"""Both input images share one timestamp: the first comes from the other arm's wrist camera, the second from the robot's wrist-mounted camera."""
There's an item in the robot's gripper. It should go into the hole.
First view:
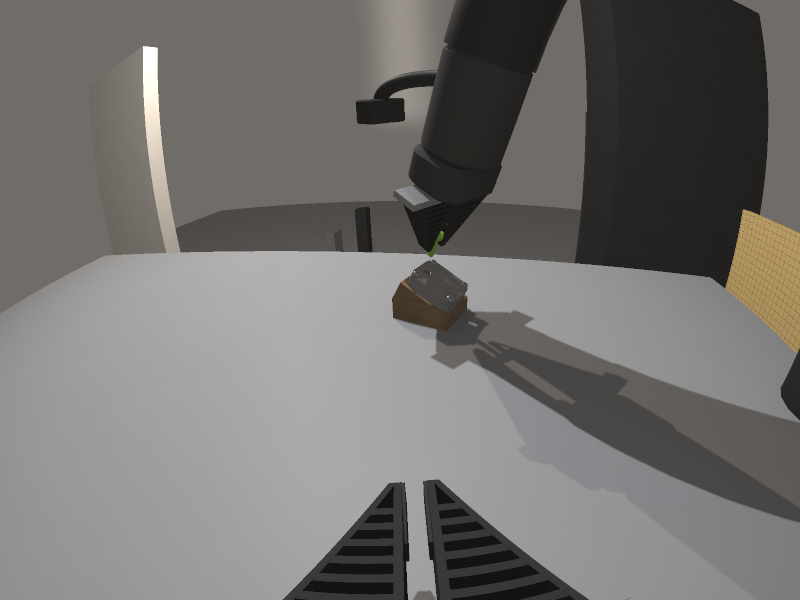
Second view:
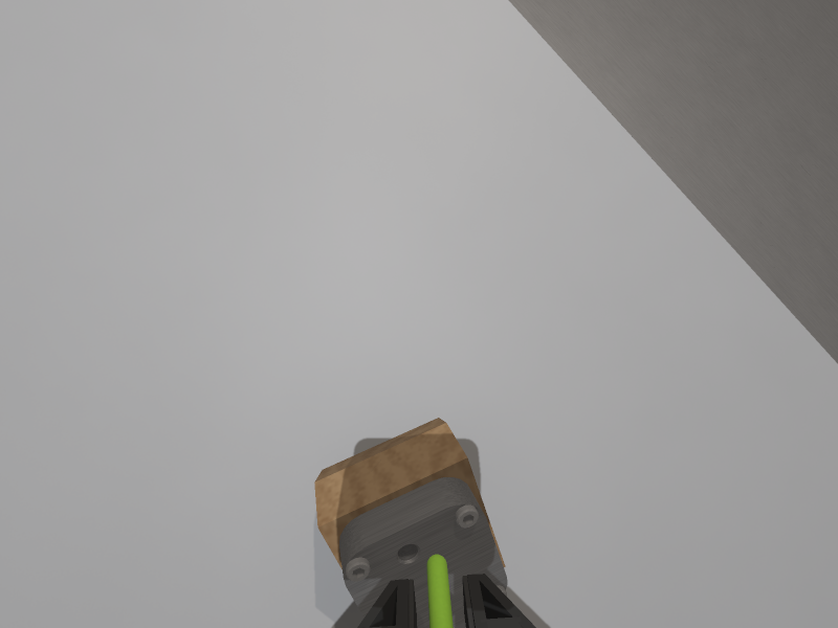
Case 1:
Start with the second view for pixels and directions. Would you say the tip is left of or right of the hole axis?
right
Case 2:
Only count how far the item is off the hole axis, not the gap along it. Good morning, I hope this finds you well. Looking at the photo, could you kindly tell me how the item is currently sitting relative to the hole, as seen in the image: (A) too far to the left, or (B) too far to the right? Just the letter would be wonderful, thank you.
B
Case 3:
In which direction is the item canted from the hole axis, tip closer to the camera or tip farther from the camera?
farther
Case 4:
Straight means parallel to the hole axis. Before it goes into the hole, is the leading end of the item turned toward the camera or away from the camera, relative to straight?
away
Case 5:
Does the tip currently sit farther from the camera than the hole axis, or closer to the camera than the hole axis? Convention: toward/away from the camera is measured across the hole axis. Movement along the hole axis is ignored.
closer
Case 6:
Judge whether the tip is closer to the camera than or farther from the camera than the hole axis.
closer
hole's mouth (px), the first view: [427, 271]
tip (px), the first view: [430, 256]
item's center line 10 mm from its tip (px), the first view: [432, 248]
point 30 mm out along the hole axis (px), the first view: [441, 246]
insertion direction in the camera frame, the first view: [-0.37, 0.70, 0.61]
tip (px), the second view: [436, 557]
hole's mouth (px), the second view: [408, 554]
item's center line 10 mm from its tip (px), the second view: [438, 591]
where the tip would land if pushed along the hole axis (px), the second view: [425, 526]
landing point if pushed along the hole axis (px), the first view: [425, 265]
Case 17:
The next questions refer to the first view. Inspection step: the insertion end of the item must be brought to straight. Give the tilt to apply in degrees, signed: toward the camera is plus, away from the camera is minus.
12°
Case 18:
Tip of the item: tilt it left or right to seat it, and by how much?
Left by 8°
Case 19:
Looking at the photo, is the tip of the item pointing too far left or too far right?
It's pointing too far right.
